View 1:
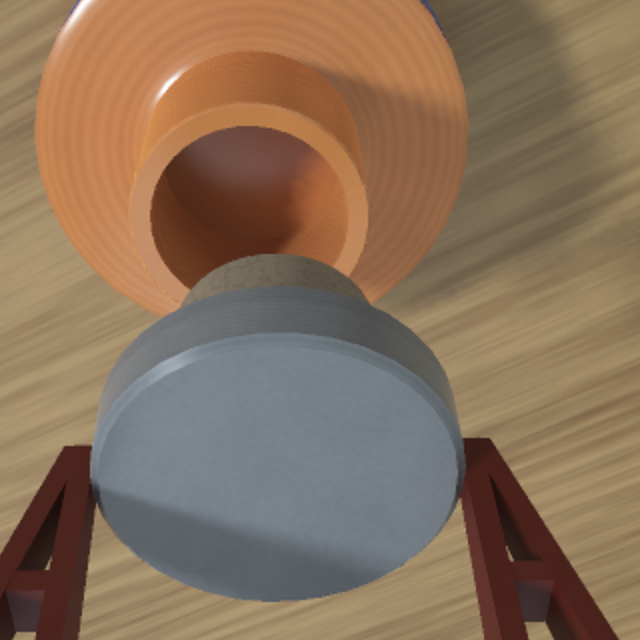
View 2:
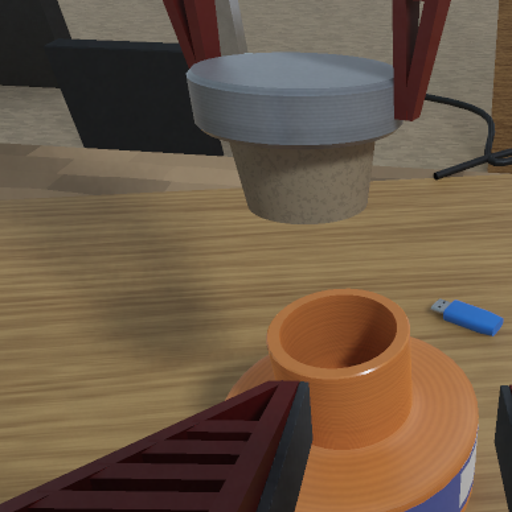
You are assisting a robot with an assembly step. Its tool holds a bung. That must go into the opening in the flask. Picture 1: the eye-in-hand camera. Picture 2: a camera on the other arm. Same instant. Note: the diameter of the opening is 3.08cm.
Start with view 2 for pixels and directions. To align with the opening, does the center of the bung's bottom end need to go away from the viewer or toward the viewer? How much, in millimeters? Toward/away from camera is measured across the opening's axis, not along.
3 mm toward
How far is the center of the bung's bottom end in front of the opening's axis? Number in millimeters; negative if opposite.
-3
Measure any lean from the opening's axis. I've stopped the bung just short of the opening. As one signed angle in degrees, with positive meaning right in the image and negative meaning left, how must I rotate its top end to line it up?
-4°
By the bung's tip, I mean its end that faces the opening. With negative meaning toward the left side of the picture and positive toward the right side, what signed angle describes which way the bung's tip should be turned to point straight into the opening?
+4°
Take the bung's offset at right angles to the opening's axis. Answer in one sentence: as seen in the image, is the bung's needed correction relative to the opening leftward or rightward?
Its needed correction is rightward.
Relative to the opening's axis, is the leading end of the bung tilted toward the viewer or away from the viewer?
Toward
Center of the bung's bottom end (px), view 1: [275, 338]
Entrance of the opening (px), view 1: [249, 221]
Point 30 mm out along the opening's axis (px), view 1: [246, 314]
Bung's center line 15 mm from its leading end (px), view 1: [276, 415]
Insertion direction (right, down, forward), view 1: [-0.01, -0.52, 0.86]
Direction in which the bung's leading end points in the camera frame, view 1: [-0.01, -0.63, 0.77]
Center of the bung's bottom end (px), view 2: [308, 202]
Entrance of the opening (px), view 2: [338, 329]
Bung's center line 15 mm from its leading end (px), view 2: [302, 131]
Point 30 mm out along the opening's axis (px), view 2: [324, 225]
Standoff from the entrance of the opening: 35 mm
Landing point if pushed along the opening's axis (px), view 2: [327, 323]
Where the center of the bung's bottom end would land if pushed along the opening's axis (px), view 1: [274, 226]
